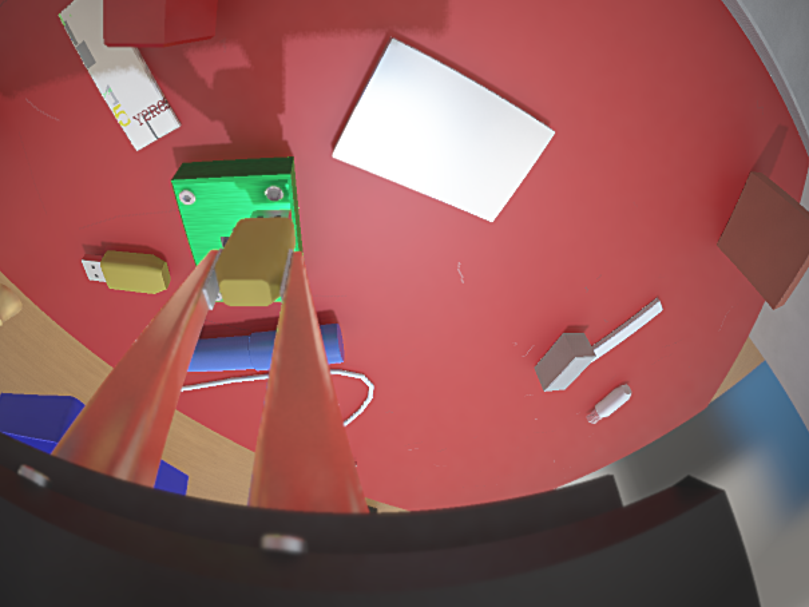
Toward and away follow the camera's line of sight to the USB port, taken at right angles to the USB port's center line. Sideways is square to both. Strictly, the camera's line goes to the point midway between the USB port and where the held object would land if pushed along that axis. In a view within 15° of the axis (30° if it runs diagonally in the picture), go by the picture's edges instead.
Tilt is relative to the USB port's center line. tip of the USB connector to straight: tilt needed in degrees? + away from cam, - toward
-9°
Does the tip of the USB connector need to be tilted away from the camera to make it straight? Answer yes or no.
no
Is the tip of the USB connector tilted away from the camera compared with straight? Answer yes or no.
yes
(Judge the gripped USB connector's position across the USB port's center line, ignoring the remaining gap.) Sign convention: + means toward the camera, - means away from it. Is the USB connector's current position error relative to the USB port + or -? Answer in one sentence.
The error is +.
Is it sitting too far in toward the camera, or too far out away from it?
Too far in toward the camera
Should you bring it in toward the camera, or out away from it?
Out away from it
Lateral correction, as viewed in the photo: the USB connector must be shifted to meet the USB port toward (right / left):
Left
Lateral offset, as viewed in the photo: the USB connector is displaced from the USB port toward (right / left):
Right
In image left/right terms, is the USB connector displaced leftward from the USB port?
No
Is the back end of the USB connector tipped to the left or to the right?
left
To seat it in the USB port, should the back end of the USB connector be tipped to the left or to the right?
right
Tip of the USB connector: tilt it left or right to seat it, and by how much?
Left by 4°
